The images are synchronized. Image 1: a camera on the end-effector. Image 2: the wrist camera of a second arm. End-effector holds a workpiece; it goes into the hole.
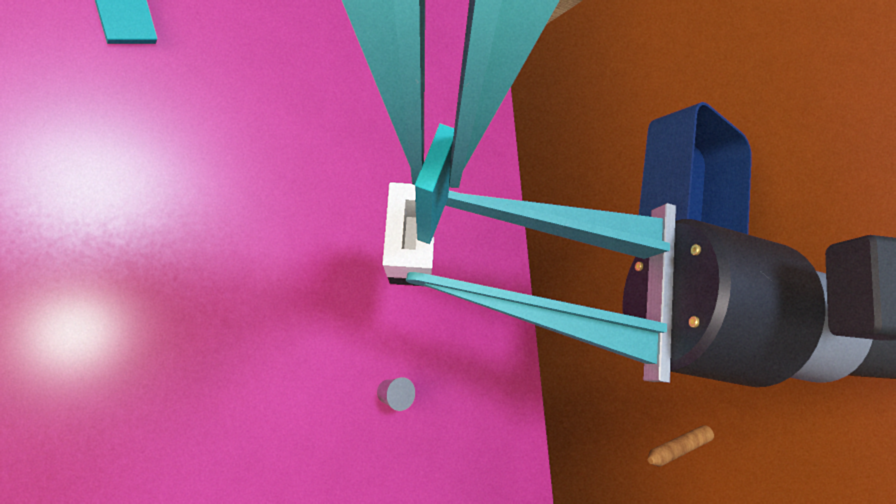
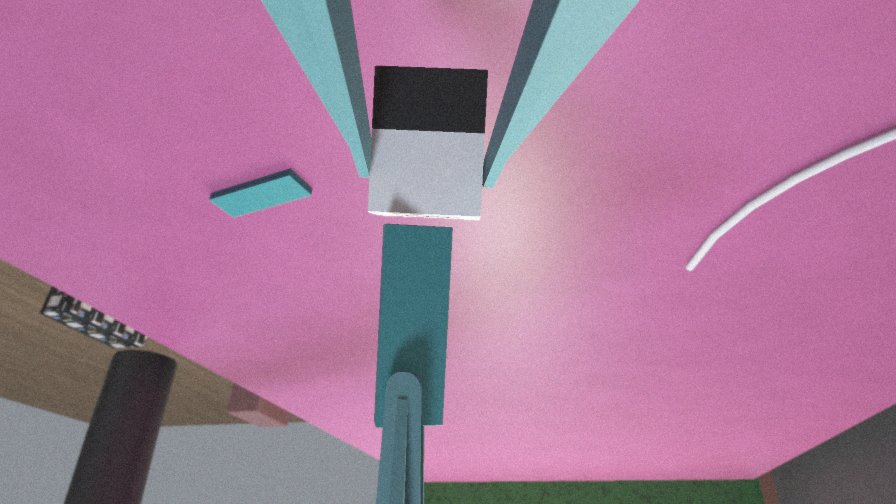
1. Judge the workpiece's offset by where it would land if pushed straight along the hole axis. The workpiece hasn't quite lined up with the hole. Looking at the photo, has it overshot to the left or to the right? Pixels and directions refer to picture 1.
It has overshot to the right.
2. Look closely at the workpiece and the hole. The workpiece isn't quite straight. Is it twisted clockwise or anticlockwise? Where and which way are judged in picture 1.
clockwise
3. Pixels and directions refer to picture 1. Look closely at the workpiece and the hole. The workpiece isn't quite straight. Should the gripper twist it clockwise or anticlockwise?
anticlockwise
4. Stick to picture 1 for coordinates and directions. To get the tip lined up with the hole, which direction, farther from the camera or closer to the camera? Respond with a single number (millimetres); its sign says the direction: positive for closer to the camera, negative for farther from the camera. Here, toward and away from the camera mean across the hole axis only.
1.0
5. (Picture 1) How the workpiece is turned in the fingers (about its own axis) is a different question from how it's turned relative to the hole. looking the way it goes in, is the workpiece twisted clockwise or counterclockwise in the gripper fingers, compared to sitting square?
clockwise
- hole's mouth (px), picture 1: (410, 224)
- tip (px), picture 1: (432, 219)
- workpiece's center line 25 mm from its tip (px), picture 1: (433, 198)
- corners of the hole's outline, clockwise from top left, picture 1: (404, 198), (419, 199), (415, 250), (401, 249)
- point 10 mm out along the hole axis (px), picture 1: (409, 216)
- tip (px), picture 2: (418, 225)
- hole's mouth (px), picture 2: (426, 216)
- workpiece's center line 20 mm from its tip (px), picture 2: (414, 289)
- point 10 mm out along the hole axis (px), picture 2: (425, 247)
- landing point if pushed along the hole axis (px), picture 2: (418, 215)
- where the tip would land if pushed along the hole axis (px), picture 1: (432, 221)
